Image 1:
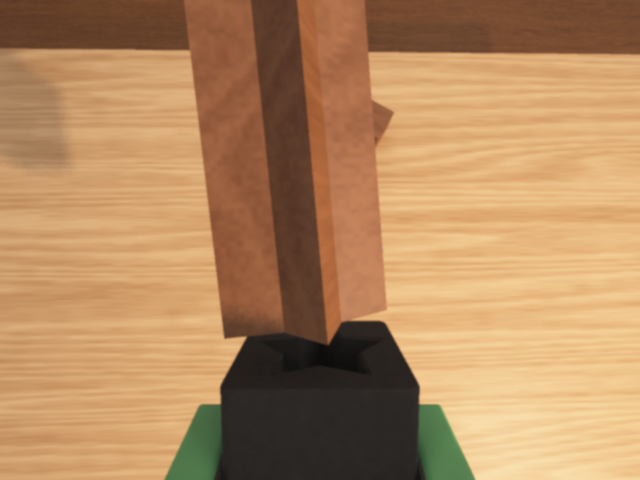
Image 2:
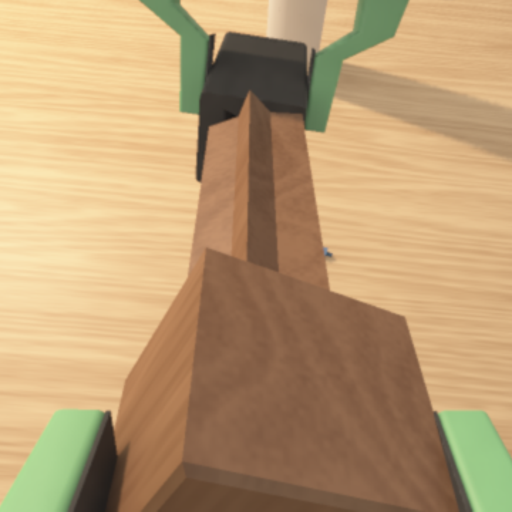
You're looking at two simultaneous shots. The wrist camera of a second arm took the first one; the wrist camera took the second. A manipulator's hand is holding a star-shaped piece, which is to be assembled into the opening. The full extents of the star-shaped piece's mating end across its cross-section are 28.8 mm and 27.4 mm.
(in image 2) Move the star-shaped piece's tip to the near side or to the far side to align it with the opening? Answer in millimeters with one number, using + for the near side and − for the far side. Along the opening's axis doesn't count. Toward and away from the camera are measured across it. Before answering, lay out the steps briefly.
Image 2: leading end at (258,133), opening at (248,146)
Image 1: leading end at (304,316), opening at (320,346)
Let g be the gap along the axis, d the offset away from image 2's camera, and s the offset to the right in image 2
s ≈ 2.3 mm
In image 2 it looks -4.7 mm out along the axis: 0.53 g + 0.85 d - 0.01 s = -4.7
In image 1 it looks 5.4 mm out along the axis: 0.92 g + 0.38 d + 0.02 s = 5.4
Solving: g = 10.9 mm, d = -12.3 mm
So: -12.3
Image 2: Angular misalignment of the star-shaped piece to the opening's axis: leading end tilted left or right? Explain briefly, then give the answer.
Leading end at (258,133)
50 mm back along its center line: (259,243)
If it were straight, that would be at (240,240)
The difference has a component of 19.3 px right
At about 4.33 px/mm, that's 19.3 / 4.33 = 4.5 mm
Its rear end leans asin(4.5 / 50) = 5° that way, so its leading end points left
So: left
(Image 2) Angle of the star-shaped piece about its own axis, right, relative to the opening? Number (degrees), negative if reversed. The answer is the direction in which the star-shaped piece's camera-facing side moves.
20
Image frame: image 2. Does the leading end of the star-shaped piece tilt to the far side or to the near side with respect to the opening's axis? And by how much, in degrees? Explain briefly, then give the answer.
If it were straight, the star-shaped piece would be seen about 30° from end-on
It's seen about 31° from end-on
Its rear end leans 31 - 30 = 1° to the far side, so its leading end points to the near side
So: near side, 1 deg
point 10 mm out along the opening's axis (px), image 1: (320,302)
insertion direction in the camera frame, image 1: [0.00, 0.99, 0.10]
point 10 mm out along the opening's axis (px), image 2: (245,162)
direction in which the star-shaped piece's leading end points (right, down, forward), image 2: [-0.05, -0.57, 0.82]
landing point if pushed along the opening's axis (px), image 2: (260,117)
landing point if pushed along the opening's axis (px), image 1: (304,372)
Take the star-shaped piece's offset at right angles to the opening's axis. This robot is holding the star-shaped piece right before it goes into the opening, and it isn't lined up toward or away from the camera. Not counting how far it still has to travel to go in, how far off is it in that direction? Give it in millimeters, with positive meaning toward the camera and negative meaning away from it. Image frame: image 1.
+11.9 mm
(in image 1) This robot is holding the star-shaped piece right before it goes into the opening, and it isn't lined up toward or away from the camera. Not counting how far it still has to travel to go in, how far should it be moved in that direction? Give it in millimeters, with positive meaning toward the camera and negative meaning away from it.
-11.9 mm
